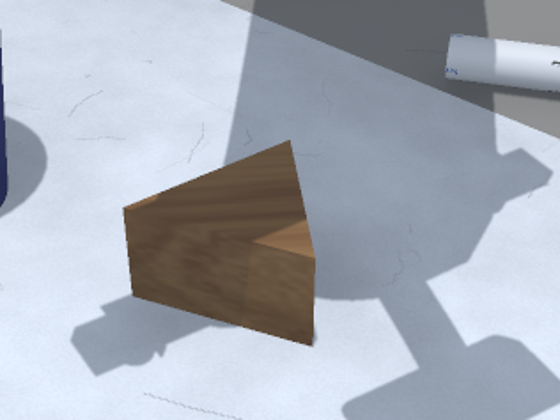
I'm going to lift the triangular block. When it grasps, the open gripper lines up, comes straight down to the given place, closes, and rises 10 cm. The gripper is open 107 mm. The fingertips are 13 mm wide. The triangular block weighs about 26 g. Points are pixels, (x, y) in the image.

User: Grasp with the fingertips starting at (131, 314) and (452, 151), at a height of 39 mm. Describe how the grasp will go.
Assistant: The fingers miss it, and close on air.
